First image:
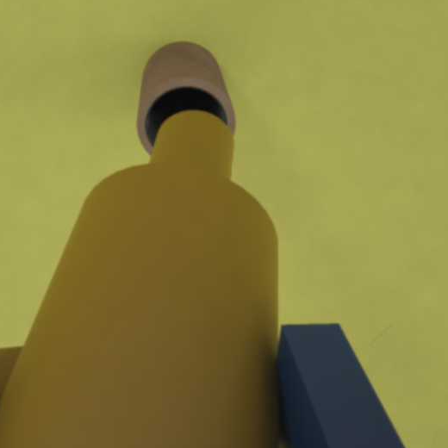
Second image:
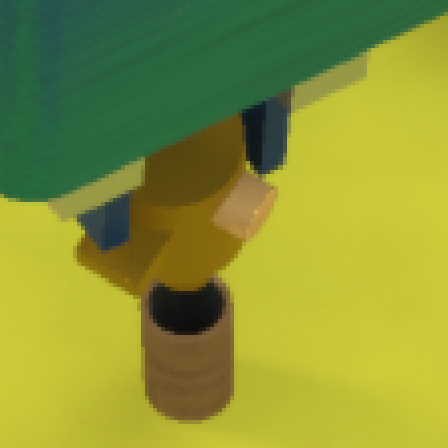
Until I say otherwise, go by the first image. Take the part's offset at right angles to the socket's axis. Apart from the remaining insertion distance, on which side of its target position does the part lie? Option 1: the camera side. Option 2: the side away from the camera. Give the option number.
1
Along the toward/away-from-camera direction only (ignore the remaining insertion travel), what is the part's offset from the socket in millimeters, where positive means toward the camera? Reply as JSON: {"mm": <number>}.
{"mm": 1.3}
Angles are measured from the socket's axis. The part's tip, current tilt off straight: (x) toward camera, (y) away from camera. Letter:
x
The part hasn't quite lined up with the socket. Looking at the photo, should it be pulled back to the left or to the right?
It should be pulled back to the left.
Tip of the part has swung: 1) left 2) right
2
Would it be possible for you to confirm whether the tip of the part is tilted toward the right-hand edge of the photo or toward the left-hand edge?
It is tilted toward the right-hand edge.
